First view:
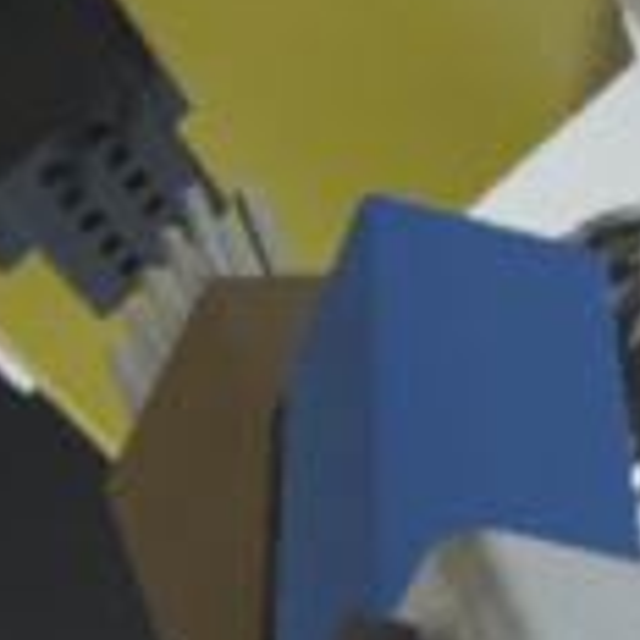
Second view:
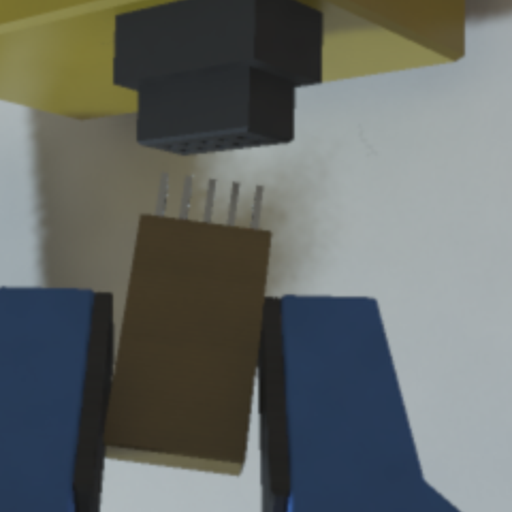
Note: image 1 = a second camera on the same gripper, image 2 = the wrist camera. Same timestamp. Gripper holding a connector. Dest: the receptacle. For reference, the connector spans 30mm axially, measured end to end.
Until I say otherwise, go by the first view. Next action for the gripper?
Swing the connector's rear end 17° to the right and 8° away from the viewer, pivoting on its tip. Roll it 41° anticlockwise, as seen from its rear end. Then guide it straight in.
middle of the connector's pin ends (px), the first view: [177, 271]
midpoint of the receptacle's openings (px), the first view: [116, 200]
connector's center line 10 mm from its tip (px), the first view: [251, 460]
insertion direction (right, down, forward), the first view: [-0.63, -0.67, 0.39]
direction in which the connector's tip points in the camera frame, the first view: [-0.34, -0.79, 0.51]
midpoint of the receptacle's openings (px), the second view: [213, 144]
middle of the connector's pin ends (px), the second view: [211, 185]
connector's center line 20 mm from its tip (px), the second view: [187, 362]
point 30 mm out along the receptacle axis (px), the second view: [204, 424]
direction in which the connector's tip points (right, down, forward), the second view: [0.12, -0.91, 0.39]
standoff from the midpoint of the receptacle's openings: 4.5 mm
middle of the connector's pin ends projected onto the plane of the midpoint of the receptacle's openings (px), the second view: [213, 144]
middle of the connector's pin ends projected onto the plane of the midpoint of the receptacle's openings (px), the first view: [113, 202]

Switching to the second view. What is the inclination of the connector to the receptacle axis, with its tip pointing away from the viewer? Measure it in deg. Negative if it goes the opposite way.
+18

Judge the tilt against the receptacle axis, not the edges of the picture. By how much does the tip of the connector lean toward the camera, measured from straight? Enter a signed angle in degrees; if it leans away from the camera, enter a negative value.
-18°
